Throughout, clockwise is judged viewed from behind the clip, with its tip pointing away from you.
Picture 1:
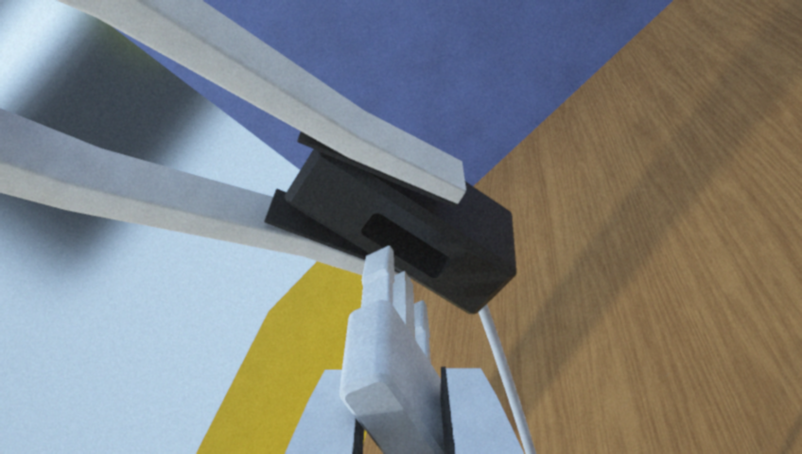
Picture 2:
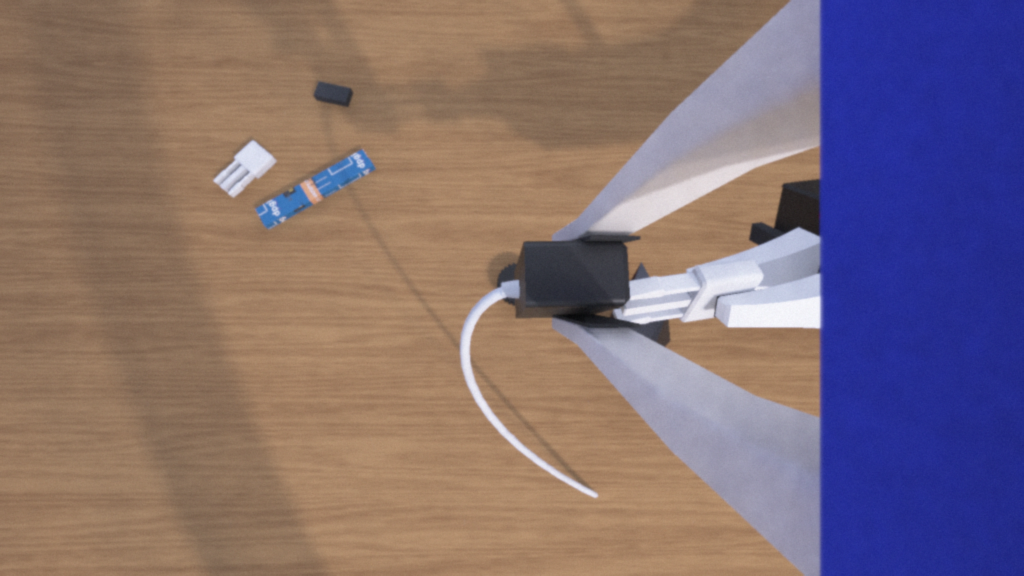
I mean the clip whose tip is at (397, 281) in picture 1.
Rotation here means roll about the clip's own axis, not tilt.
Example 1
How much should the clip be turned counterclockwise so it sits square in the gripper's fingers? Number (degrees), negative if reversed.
-27
